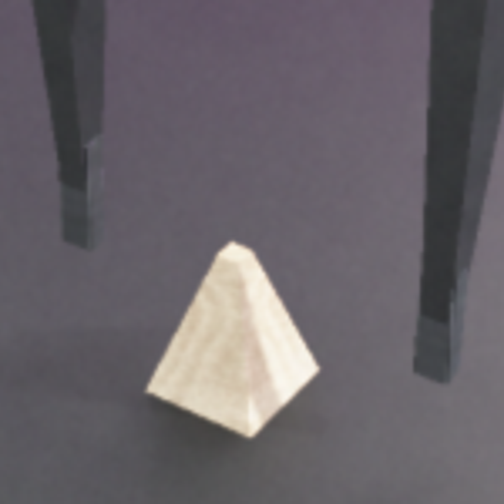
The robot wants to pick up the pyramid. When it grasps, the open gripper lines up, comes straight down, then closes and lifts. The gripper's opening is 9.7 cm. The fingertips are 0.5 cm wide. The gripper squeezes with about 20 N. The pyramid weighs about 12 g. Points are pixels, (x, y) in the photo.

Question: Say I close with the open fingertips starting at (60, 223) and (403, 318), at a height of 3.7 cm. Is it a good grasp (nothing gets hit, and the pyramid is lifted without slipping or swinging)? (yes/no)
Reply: yes
